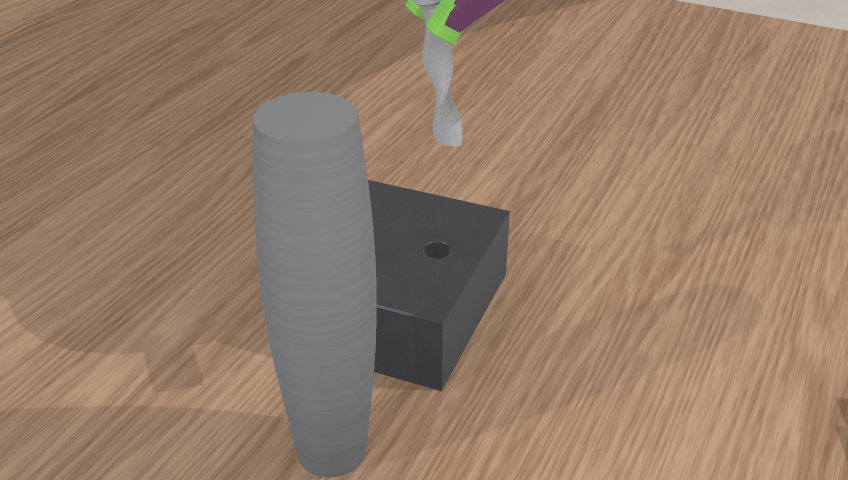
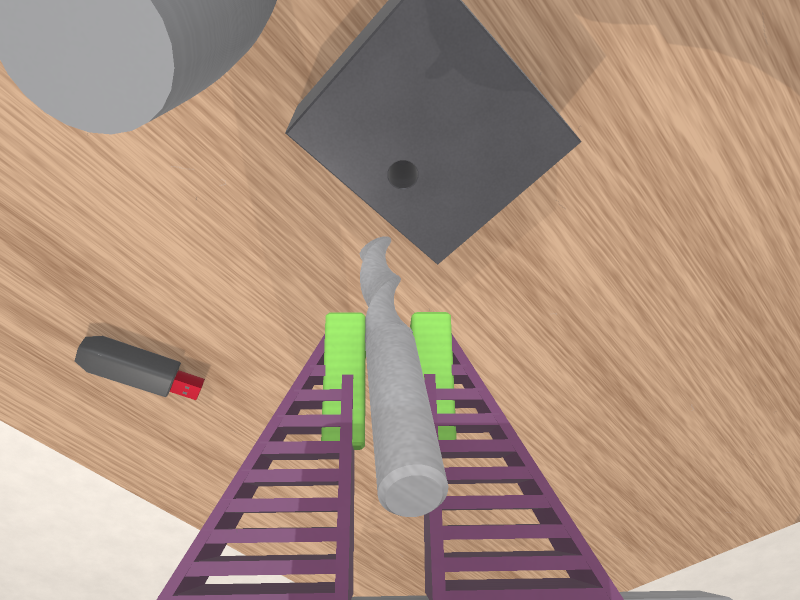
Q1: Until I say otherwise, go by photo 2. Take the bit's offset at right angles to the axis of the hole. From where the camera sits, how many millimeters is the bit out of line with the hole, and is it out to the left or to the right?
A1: 7.6 mm, to the left
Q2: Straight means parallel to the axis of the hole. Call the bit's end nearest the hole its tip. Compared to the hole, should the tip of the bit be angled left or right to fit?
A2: Right.
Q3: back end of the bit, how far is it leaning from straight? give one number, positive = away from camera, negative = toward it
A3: -6.6°
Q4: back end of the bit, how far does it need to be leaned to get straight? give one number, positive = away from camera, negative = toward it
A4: +6.6°
